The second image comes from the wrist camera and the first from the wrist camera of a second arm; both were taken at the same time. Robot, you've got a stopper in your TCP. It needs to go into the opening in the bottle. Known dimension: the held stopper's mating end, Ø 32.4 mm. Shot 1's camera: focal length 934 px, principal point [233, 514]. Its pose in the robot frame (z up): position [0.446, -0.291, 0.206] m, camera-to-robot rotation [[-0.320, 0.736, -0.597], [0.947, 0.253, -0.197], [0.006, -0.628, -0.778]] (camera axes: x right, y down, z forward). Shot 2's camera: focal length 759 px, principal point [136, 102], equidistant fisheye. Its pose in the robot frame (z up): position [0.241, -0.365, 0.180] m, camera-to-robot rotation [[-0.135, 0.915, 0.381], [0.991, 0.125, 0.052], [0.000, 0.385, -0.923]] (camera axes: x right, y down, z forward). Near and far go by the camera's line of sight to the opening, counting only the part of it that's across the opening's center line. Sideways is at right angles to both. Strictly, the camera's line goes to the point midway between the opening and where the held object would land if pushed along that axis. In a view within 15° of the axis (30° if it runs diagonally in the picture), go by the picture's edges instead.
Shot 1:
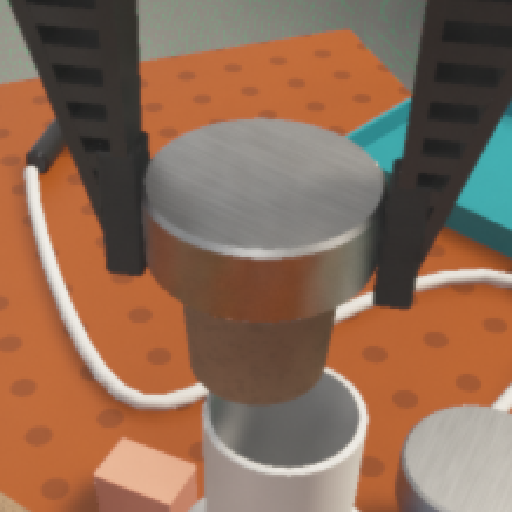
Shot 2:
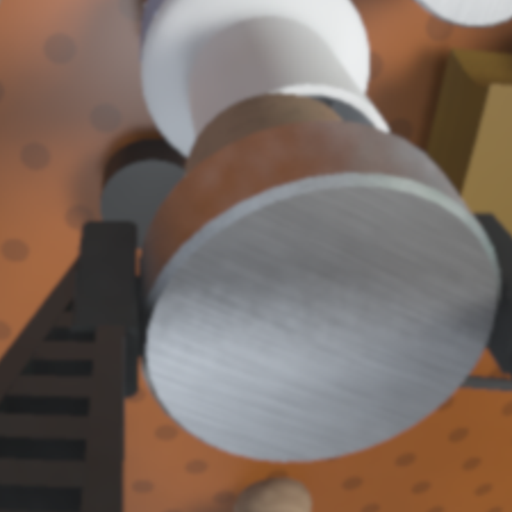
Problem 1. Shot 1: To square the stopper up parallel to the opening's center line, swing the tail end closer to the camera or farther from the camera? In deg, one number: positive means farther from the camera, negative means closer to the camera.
0

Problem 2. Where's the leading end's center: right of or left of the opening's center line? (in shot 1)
Left

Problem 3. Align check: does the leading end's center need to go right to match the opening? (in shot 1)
Yes

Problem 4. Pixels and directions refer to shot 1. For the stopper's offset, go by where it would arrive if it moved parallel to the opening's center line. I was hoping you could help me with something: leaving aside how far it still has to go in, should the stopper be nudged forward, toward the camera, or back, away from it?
forward

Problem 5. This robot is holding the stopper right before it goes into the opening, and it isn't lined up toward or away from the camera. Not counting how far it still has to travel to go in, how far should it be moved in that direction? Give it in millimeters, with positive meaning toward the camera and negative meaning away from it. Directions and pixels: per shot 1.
+7 mm
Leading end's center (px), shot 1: [257, 357]
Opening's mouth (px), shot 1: [284, 412]
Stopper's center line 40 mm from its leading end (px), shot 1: [263, 194]
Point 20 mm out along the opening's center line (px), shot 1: [289, 343]
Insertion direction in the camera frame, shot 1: [-0.01, 0.63, 0.78]
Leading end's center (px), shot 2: [273, 174]
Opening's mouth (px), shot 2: [301, 178]
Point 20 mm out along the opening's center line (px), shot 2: [325, 236]
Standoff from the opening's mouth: 10 mm
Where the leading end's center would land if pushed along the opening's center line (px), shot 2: [264, 149]
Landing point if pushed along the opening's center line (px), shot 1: [256, 389]

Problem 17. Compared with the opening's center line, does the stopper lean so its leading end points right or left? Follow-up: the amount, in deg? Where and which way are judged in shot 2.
0 degrees

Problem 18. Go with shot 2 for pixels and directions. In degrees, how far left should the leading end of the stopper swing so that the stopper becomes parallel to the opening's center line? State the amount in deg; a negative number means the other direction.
0
